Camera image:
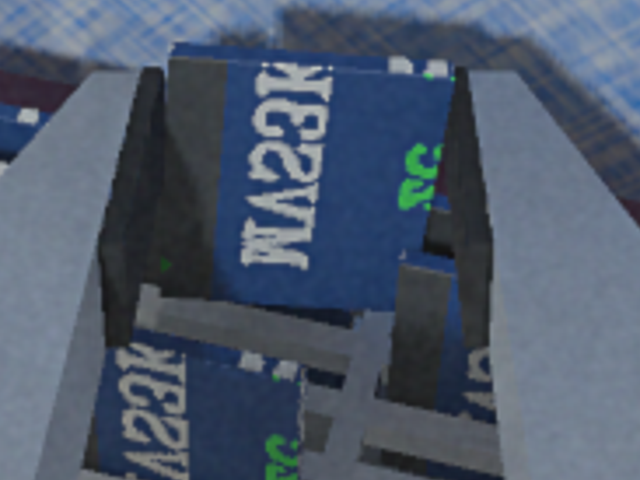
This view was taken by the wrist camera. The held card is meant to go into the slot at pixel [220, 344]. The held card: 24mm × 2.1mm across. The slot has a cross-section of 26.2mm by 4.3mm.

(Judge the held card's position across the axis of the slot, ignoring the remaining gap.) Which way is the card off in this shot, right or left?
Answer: It's off to the right.

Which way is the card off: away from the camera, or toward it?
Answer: toward

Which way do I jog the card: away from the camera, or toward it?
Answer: away

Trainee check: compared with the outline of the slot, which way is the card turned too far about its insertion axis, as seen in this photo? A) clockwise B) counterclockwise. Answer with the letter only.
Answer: B

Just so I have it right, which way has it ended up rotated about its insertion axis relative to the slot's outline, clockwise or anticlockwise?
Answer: Anticlockwise

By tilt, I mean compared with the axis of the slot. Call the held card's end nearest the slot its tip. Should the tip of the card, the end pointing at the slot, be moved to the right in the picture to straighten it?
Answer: Yes

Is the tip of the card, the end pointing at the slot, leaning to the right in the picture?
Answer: No

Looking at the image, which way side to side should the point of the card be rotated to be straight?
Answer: Right
